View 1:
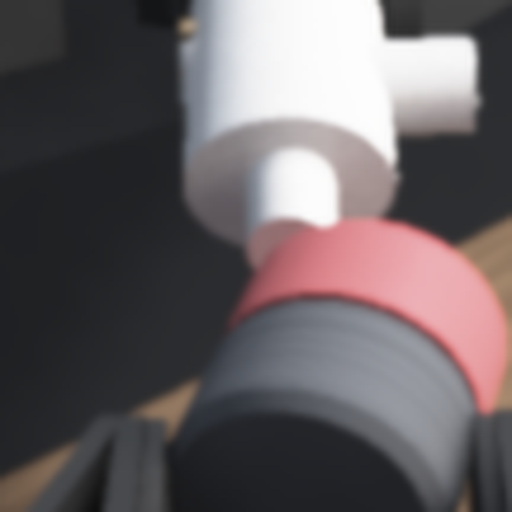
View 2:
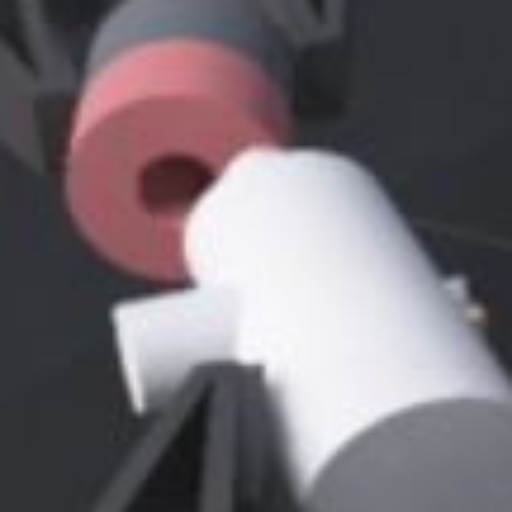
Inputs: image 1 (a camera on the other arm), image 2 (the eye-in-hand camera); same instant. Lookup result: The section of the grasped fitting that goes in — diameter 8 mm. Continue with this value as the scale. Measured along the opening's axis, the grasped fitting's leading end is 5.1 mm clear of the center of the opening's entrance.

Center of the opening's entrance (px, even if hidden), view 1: (375, 331)
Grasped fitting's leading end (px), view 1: (291, 249)
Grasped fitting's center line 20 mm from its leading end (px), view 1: (287, 118)
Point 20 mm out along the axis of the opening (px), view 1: (424, 207)
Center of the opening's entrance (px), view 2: (178, 190)
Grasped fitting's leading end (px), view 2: (260, 183)
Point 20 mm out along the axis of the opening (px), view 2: (165, 313)
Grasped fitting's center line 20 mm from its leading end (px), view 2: (318, 287)
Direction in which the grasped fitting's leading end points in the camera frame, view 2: [-0.32, -0.43, 0.84]
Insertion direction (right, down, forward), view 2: [-0.04, -0.54, 0.84]
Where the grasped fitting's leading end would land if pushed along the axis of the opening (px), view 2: (262, 154)
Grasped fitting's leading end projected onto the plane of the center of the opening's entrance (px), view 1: (275, 282)
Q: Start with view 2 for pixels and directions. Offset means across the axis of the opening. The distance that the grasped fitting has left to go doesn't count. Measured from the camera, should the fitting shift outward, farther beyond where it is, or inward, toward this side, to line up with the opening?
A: Outward
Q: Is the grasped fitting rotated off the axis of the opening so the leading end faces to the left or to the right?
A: Left
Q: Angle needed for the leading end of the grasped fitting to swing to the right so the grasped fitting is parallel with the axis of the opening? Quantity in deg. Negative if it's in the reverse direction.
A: 15
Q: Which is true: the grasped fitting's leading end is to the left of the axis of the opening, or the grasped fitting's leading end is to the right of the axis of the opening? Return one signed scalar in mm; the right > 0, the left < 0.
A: 8
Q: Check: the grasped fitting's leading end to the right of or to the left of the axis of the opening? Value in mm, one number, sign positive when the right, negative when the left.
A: 8
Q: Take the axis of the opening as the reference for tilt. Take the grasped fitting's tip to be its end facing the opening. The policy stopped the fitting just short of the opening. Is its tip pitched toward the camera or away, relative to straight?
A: Its tip is pitched away from the camera.
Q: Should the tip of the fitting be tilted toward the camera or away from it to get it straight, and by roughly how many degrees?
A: Toward the camera, 7°
